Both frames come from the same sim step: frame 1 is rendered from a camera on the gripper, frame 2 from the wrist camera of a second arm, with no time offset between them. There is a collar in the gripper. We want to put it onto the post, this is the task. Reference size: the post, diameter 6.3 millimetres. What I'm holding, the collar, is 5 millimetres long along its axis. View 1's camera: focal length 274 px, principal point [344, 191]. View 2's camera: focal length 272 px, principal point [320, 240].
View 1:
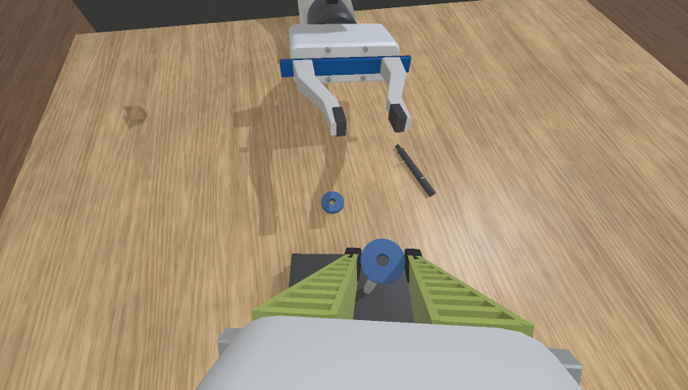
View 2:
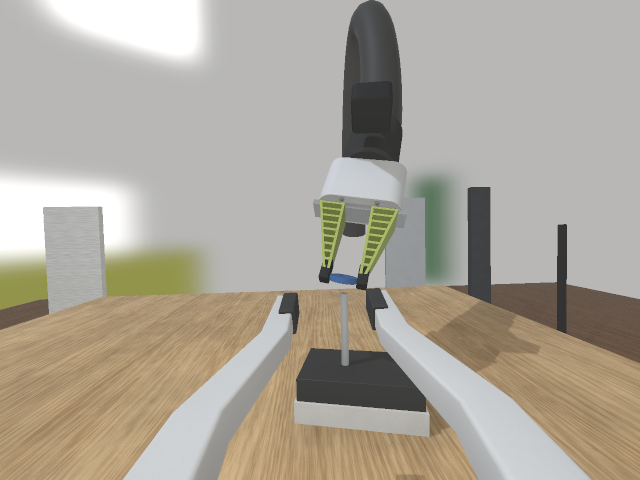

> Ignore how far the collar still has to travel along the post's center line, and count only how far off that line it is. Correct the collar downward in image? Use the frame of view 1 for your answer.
Yes
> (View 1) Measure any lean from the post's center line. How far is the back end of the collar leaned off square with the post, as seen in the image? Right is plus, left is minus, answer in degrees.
-9°
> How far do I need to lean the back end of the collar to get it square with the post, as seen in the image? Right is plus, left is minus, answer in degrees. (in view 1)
9°
